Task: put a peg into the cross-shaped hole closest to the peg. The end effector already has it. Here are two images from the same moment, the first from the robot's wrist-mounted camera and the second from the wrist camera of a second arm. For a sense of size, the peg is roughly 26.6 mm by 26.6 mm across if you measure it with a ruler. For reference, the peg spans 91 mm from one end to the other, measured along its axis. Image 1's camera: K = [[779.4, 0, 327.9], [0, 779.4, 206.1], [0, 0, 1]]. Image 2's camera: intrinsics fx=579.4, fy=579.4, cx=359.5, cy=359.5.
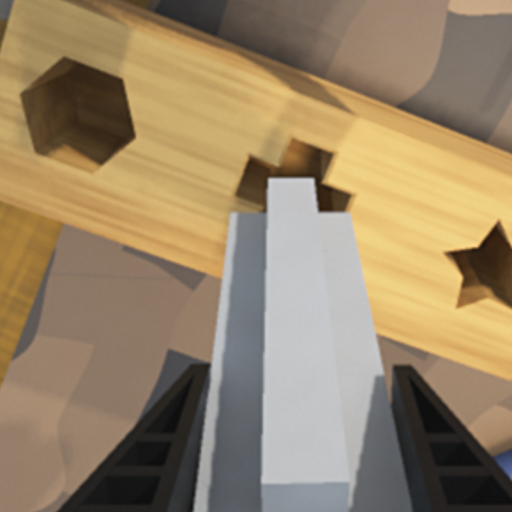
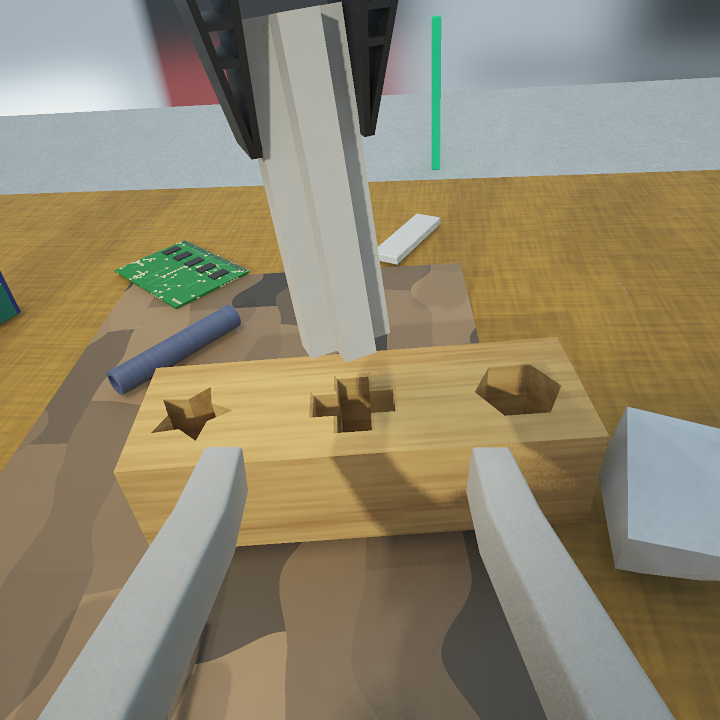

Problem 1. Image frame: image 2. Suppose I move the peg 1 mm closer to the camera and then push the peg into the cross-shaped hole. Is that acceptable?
Not yet. Tilt the peg's back end 4° right and 6° closer to the camera, pivoting on its leading end. Roll it 21° clockwise, as seen from its back end. Then make that move, and push it straight in.
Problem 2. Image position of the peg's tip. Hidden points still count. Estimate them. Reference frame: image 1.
(290, 232)
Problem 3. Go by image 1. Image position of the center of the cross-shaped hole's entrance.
(293, 196)
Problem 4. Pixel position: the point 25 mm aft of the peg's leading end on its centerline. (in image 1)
(292, 289)
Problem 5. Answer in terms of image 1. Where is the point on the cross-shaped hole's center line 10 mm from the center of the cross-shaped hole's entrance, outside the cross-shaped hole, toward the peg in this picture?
(292, 208)
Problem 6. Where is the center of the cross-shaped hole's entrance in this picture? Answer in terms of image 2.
(353, 401)
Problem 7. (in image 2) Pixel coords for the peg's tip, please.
(346, 339)
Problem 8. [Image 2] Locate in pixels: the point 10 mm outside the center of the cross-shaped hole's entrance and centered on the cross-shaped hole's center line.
(350, 378)
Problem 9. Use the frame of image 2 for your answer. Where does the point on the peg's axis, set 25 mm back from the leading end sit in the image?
(332, 266)
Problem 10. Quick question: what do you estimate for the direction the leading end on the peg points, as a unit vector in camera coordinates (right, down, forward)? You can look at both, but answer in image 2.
[0.15, 0.84, 0.52]
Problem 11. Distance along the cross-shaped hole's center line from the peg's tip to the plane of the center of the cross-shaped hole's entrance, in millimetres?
26 mm
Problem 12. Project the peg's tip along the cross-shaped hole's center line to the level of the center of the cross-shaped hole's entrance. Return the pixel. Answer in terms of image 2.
(352, 399)
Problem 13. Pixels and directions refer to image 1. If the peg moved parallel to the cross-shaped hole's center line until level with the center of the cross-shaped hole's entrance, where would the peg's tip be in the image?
(292, 199)
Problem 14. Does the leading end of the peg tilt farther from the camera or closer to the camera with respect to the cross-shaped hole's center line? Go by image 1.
Closer
